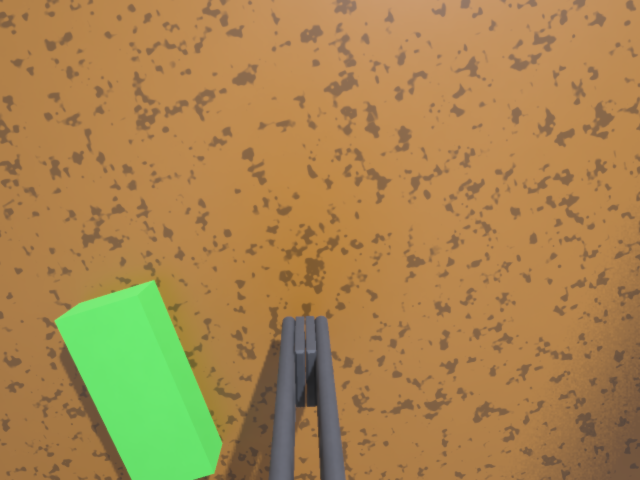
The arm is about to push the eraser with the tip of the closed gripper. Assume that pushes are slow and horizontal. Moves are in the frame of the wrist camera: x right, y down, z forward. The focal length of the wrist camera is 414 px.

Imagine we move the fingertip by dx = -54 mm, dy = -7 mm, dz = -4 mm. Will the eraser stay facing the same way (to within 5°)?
No

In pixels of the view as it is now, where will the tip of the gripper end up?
[91, 319]

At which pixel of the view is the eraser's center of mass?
[146, 388]

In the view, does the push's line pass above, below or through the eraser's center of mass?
Above it
